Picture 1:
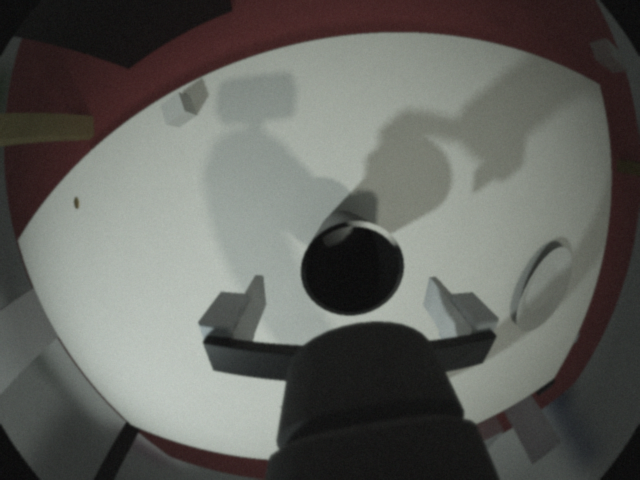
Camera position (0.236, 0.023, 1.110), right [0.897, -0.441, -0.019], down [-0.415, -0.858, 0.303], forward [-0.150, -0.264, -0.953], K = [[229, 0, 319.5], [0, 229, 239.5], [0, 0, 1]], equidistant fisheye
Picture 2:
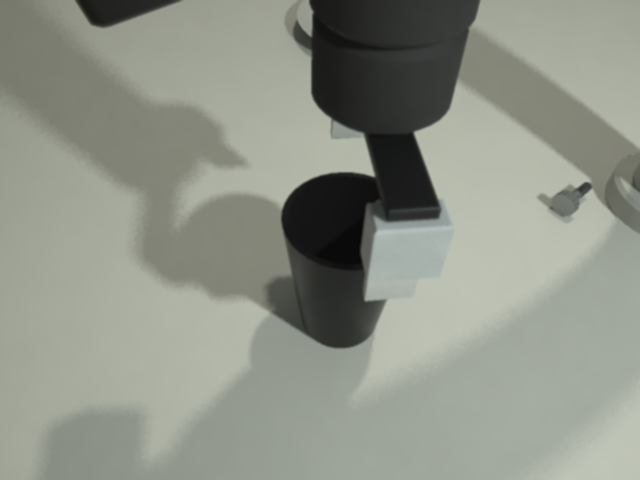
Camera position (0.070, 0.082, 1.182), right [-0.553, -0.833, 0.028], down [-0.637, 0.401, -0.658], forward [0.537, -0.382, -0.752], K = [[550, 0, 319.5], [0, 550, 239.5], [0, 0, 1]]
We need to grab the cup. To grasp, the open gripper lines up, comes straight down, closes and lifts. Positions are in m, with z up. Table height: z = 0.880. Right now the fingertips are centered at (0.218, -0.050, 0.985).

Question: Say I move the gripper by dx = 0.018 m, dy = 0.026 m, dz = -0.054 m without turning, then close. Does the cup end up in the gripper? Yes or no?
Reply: Yes
